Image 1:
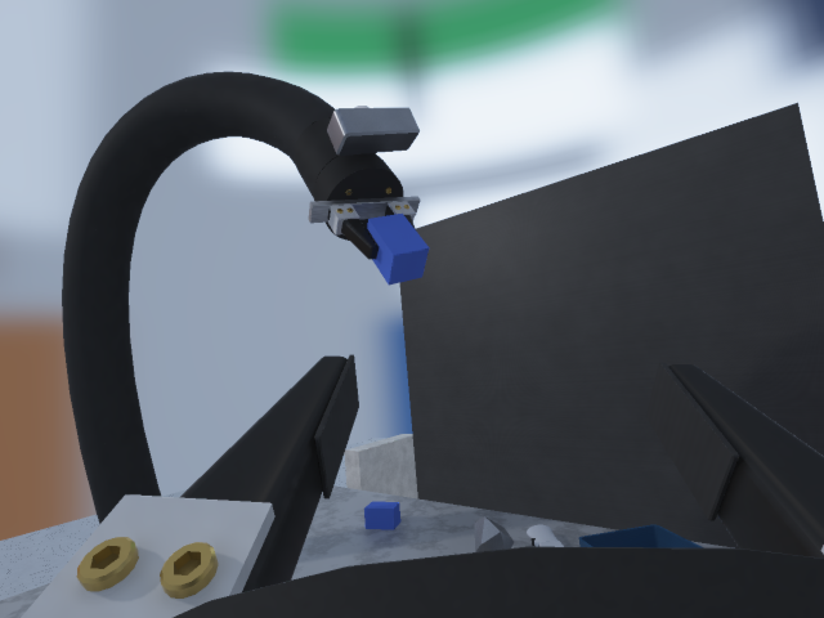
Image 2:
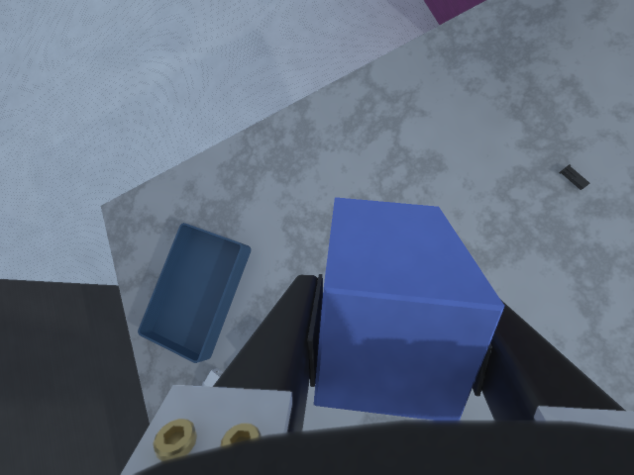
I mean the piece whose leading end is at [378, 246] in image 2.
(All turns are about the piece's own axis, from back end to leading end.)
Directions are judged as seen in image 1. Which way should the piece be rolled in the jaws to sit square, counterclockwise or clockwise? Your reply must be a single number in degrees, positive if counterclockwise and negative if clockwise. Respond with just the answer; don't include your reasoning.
-5
